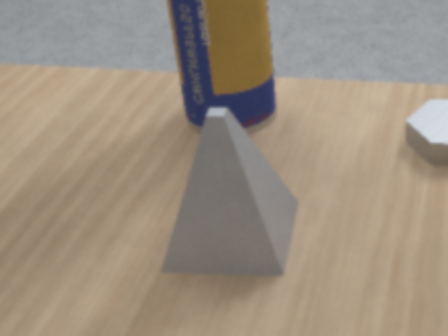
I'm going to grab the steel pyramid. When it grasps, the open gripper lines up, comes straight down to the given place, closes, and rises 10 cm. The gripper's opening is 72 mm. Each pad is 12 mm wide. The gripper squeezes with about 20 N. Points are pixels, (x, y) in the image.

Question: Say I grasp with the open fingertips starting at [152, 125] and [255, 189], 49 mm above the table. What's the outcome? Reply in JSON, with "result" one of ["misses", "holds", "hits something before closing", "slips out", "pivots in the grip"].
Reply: {"result": "slips out"}
